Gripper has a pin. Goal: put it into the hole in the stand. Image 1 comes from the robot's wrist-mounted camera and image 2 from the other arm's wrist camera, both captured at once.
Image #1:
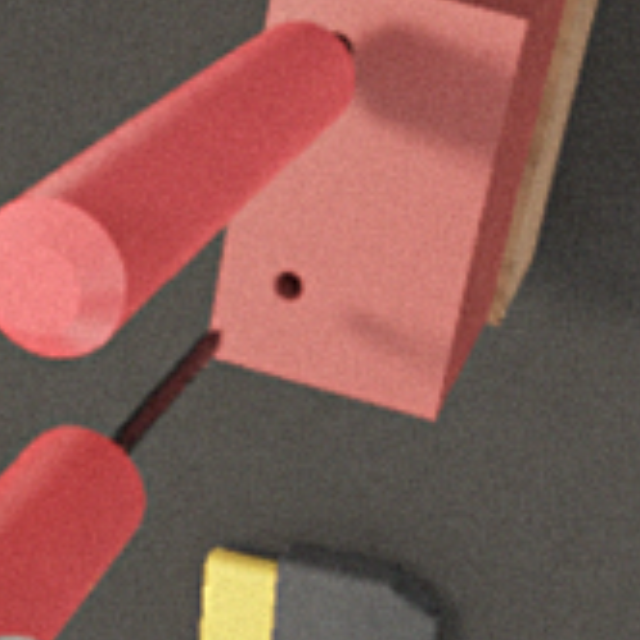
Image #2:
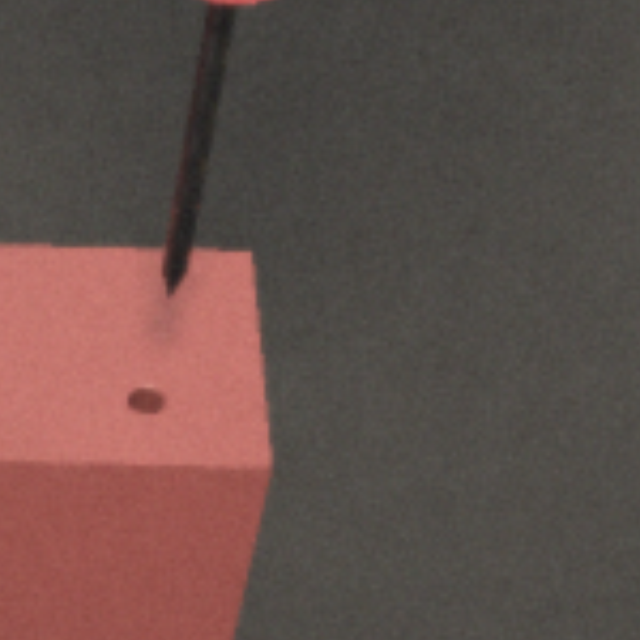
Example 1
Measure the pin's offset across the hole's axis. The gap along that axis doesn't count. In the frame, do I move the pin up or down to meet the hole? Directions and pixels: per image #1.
down

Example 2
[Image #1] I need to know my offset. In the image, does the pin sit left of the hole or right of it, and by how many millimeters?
Left of it, 2.1 mm
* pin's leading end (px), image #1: (221, 329)
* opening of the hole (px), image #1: (288, 287)
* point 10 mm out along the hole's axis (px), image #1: (255, 325)
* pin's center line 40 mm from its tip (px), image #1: (33, 546)
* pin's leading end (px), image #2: (169, 296)
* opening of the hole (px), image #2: (146, 398)
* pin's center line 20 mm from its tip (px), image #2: (208, 85)
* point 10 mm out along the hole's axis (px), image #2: (163, 304)
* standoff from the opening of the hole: 13.0 mm
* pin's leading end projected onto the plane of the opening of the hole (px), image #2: (146, 420)
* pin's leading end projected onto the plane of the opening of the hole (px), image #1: (265, 279)
